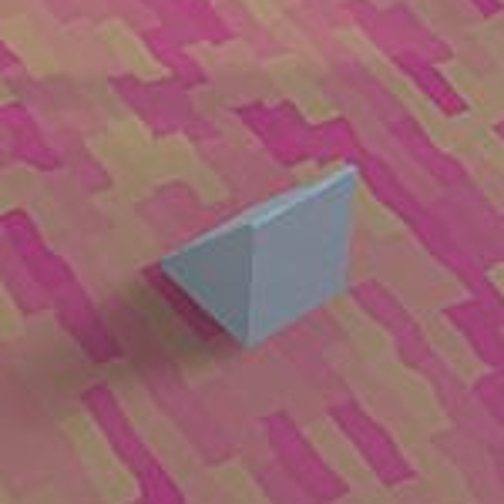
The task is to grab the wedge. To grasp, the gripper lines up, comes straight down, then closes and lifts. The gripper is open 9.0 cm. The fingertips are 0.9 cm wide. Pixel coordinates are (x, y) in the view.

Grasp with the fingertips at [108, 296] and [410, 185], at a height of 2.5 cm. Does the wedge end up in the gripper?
Yes
